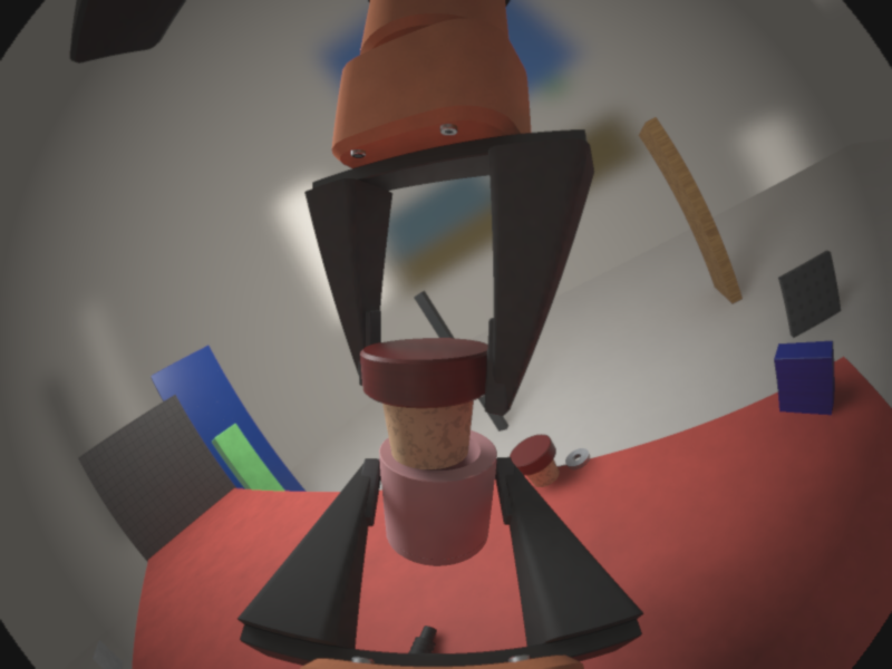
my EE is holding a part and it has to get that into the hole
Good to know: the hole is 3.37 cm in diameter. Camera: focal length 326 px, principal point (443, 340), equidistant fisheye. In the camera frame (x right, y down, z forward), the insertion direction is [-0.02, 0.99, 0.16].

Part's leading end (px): (430, 450)
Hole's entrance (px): (438, 448)
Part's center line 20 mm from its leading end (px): (428, 401)
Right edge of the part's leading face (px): (468, 448)
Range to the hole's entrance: 13.3 cm
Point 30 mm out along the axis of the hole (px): (439, 377)
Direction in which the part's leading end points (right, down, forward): [0.02, 0.99, 0.15]
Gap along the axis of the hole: 2 mm
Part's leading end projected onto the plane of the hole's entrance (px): (430, 455)

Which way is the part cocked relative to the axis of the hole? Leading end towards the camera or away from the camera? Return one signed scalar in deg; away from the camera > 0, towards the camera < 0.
-1.1

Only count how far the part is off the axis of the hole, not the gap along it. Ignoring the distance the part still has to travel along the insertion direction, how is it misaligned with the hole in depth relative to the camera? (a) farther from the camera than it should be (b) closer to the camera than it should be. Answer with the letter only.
b

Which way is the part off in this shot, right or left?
It's off to the left.

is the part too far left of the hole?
yes

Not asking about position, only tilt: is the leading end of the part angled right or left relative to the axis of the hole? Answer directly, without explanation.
Right

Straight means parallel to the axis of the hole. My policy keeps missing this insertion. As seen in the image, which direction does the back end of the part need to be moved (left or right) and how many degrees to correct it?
Right, 2.2 degrees
